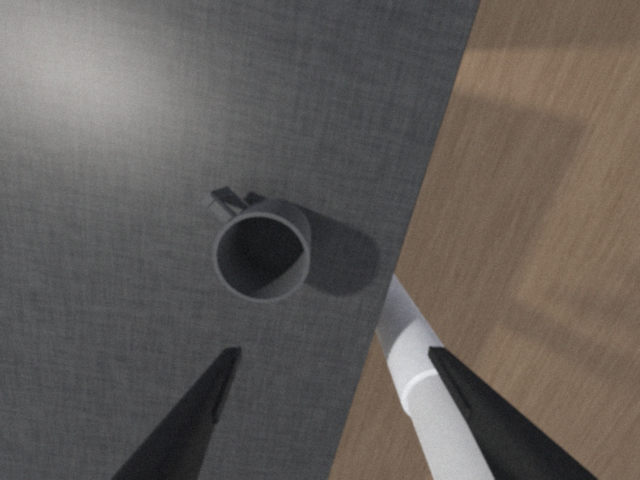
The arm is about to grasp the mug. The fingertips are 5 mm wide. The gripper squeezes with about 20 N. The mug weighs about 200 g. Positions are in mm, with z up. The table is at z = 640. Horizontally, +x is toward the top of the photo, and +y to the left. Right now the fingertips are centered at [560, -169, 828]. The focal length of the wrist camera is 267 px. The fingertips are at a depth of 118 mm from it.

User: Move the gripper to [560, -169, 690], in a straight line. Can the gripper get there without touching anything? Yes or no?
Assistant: Yes
